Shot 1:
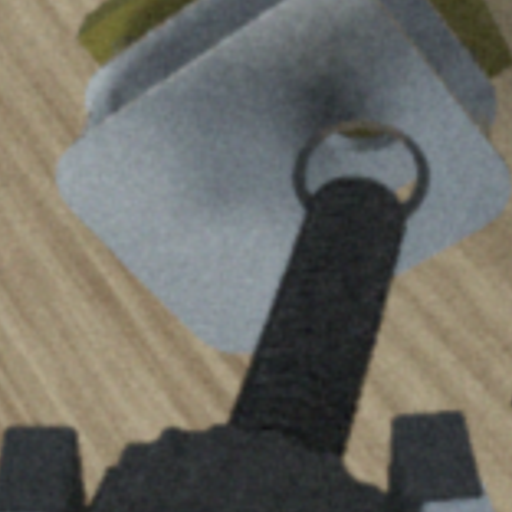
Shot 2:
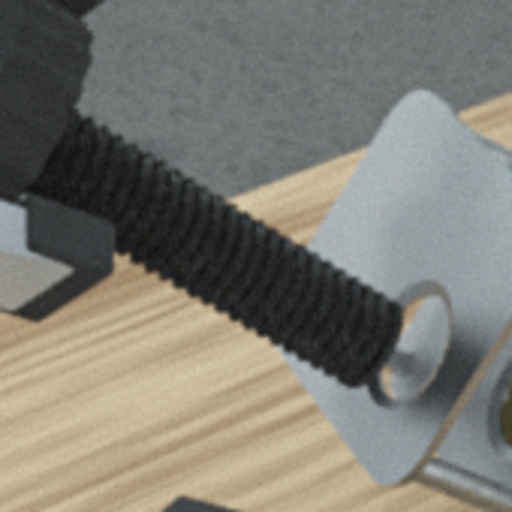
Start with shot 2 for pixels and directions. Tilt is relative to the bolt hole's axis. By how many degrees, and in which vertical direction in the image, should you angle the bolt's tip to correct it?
6.5° up
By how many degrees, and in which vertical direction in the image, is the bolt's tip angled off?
6.5° down
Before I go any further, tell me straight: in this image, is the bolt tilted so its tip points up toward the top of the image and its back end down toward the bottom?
No
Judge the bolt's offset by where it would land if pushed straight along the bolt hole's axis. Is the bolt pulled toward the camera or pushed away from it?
pushed
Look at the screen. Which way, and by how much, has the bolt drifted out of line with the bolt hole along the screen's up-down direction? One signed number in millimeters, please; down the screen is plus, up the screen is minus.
+2 mm
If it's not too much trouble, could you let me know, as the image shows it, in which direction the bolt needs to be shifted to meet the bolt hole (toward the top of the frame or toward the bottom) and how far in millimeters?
Toward the top of the frame, 2 mm
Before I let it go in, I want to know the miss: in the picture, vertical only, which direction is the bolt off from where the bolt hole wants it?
Down
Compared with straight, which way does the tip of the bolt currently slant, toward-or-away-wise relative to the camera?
Toward the camera
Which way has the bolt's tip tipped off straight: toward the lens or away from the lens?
Toward the lens, by 8.3°.
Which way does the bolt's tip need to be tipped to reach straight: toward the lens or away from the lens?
Away from the lens, by 8.3°.
